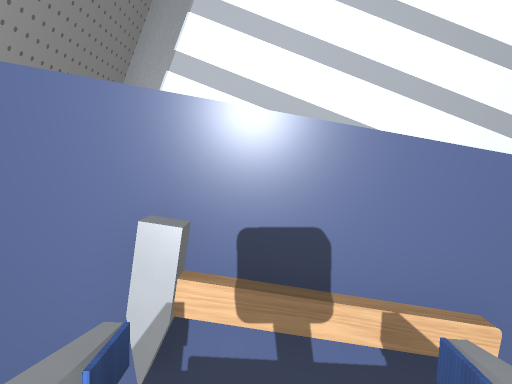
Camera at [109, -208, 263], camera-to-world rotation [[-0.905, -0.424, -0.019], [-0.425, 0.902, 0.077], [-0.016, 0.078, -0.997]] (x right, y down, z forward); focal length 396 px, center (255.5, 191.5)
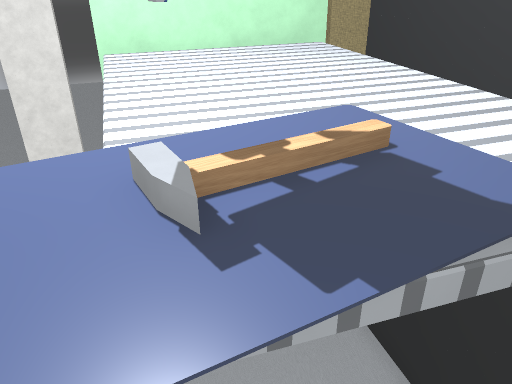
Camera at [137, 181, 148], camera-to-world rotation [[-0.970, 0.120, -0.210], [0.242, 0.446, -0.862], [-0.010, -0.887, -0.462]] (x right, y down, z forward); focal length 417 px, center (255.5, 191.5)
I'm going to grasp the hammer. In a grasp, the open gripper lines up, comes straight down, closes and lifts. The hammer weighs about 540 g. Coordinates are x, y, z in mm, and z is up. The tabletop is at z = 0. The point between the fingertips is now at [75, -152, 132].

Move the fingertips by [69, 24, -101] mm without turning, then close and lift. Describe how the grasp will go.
The fingers miss it, and close on air.

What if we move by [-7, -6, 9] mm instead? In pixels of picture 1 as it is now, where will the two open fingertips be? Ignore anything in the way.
[149, 349] and [481, 366]

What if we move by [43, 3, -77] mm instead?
[102, 248] and [298, 258]
